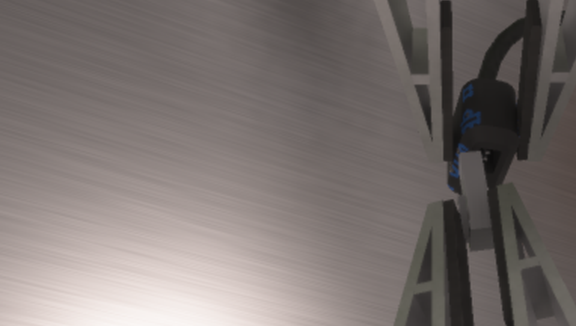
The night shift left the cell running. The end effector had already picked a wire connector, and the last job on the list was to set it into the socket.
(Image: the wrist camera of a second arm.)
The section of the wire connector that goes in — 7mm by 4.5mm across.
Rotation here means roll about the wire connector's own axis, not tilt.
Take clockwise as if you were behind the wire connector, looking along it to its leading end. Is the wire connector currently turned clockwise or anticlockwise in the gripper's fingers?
Clockwise

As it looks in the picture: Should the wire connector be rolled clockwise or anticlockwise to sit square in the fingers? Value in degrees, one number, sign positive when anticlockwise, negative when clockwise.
+14

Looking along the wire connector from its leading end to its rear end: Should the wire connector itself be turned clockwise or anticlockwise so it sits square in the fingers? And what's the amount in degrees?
14° clockwise
